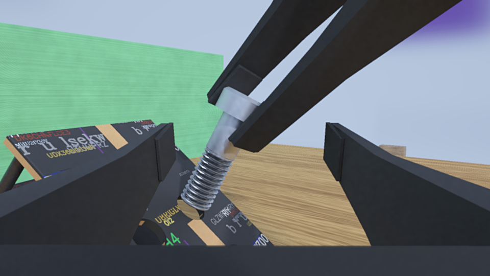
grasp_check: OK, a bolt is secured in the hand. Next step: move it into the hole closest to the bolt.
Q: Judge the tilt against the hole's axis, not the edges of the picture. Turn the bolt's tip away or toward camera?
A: away
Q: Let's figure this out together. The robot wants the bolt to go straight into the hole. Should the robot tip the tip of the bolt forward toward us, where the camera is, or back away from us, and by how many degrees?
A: Back away from us, 11.6 degrees.
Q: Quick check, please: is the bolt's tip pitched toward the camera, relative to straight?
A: Yes
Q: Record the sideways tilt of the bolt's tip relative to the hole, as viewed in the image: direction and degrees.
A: Right, 13.7°
